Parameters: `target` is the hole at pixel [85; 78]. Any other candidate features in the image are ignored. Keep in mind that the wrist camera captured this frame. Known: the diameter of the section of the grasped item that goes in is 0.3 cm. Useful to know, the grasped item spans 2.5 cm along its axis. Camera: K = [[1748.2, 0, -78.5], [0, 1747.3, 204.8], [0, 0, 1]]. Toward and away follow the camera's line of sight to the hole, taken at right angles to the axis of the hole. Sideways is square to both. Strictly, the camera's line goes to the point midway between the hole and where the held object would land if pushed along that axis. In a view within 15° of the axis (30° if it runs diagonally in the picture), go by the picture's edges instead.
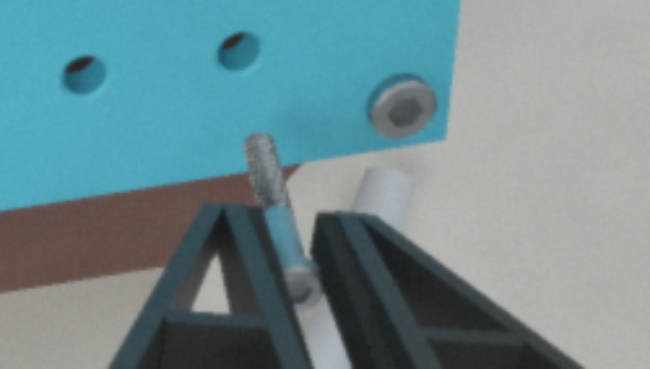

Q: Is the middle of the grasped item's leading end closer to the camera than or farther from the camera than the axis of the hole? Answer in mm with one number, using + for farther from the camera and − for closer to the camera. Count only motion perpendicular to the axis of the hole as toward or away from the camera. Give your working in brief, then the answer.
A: Leading end at [258, 144], hole at [85, 78]
Gap along the axis ≈ 7.8 mm
Pushed straight in, it lands at [233, 103]
Its miss has a component of 91.6 px farther from the camera
Scale that way ≈ 8.55 px/mm
Offset = 91.6 / 8.55 = 10.7 mm
Answer: 10.7

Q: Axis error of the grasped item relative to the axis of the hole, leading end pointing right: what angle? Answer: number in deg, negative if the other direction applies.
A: 9

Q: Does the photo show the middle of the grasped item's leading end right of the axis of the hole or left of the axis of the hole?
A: right

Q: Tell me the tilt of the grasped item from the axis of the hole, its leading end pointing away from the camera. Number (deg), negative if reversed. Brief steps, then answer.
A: If it were straight, the grasped item would be seen about 38° from end-on
It's seen about 30° from end-on
Its tail end leans 38 - 30 = 8° closer to the camera, so its leading end points farther from the camera
Answer: 8

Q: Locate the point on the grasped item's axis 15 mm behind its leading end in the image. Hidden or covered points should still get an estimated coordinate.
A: [280, 229]

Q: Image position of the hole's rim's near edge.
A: [76, 61]

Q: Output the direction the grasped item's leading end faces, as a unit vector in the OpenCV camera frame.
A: [0.04, -0.52, 0.86]

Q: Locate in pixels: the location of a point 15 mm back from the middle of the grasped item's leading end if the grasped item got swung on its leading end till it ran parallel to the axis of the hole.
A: [312, 235]

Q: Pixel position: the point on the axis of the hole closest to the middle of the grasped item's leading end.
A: [105, 120]
